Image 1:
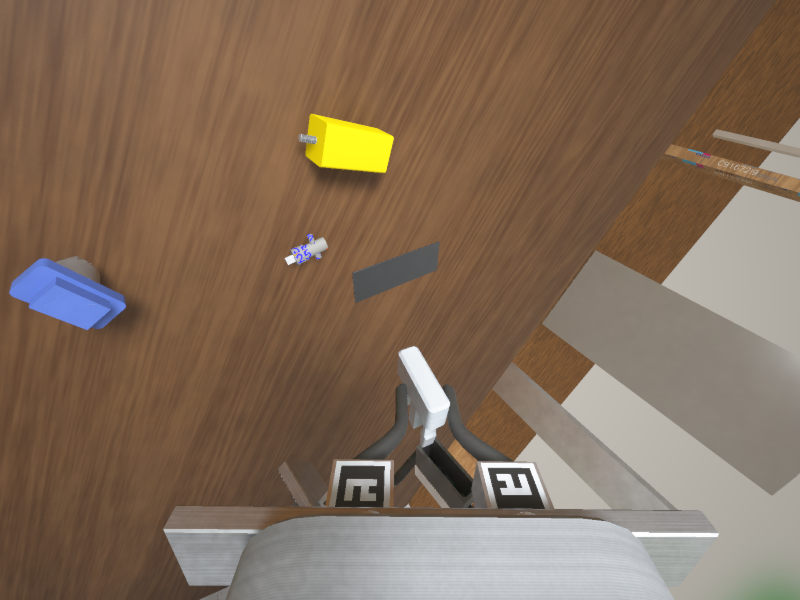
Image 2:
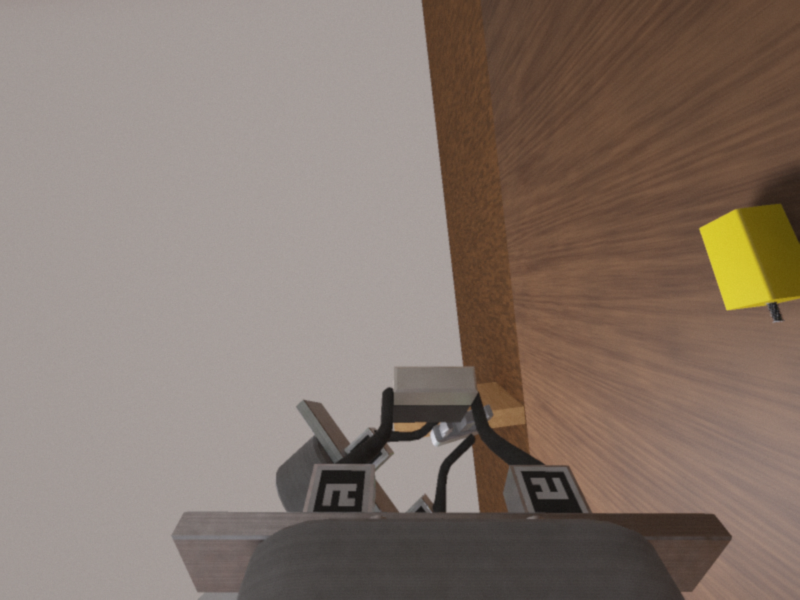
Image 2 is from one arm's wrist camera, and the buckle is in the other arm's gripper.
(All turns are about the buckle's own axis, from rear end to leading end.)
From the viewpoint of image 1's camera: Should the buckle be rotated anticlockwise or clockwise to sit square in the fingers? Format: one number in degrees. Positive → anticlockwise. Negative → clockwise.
-24
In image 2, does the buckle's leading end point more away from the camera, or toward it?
Toward
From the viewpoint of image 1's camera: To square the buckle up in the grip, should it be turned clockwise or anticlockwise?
Clockwise
